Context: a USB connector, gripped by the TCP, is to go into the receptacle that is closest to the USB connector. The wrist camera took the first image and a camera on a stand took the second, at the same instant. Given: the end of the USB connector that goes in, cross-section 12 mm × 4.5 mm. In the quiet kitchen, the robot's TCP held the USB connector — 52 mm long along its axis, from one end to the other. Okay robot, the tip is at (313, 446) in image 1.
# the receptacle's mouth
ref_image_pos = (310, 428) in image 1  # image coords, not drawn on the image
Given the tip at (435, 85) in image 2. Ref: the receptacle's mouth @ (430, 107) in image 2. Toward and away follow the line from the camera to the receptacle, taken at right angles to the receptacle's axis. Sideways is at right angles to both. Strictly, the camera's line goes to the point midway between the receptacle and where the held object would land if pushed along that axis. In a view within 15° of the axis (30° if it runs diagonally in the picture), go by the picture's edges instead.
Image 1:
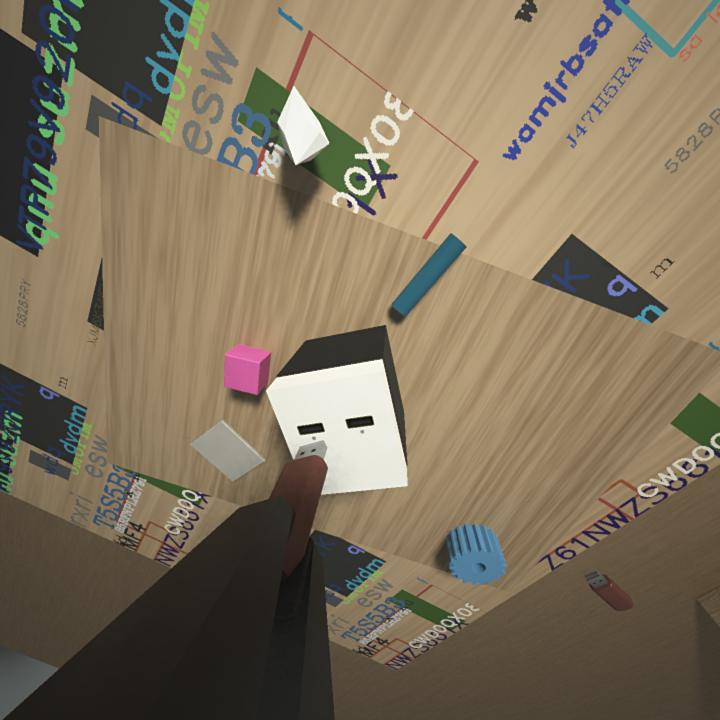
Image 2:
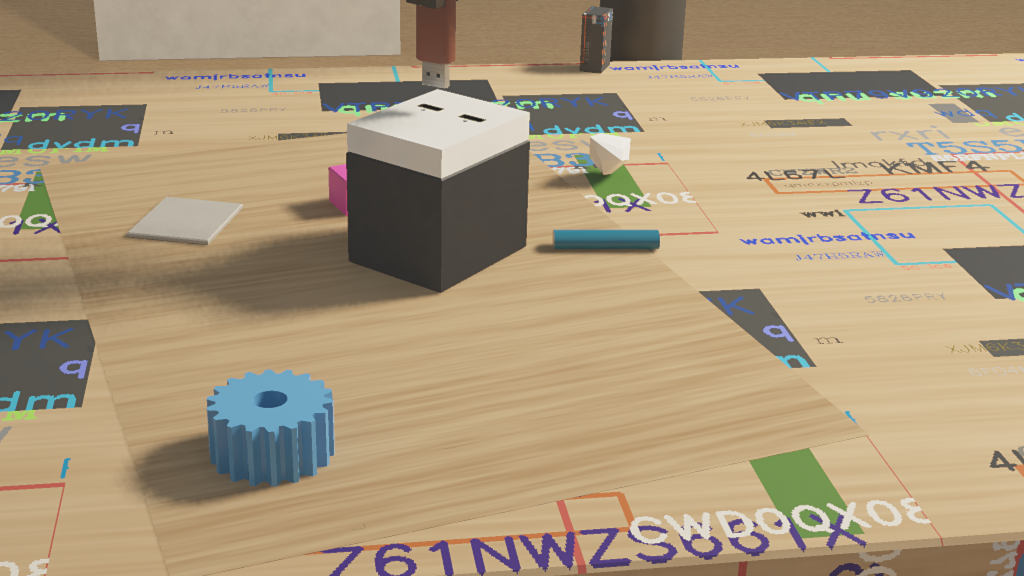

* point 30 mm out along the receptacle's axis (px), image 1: (290, 477)
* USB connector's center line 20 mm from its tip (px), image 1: (300, 482)
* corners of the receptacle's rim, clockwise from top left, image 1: (297, 426), (321, 422), (324, 431), (300, 434)
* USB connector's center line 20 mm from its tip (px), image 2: (435, 42)
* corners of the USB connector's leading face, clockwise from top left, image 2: (421, 84), (426, 82), (449, 86), (444, 88)
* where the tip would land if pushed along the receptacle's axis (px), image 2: (435, 110)
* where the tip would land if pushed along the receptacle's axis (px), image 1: (319, 430)
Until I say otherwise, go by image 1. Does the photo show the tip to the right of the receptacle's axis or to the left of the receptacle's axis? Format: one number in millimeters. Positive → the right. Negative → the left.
+4.2
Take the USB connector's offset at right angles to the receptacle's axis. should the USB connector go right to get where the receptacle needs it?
no
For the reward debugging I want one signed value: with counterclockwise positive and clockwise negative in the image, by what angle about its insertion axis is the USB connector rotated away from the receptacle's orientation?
9°
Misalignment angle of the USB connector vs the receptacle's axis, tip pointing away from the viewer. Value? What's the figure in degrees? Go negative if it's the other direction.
0
